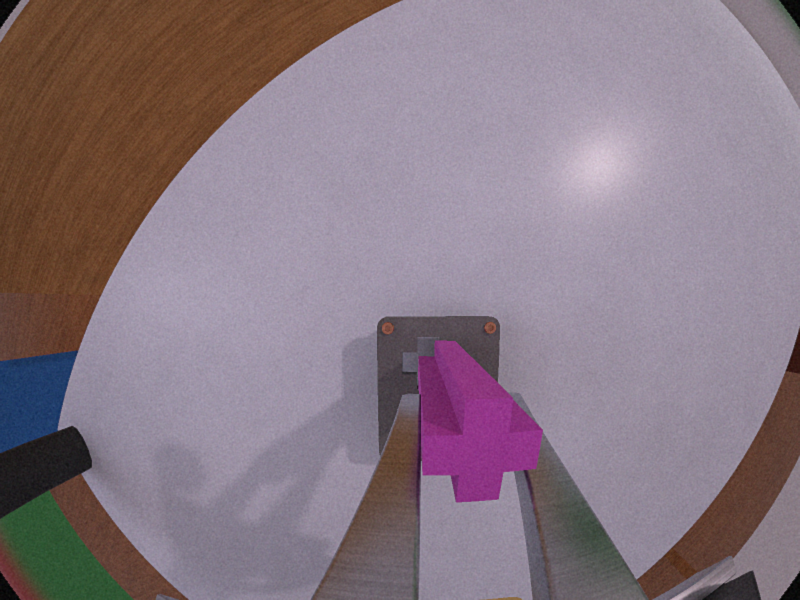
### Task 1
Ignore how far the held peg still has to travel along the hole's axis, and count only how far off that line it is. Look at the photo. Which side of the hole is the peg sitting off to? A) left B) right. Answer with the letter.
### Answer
B
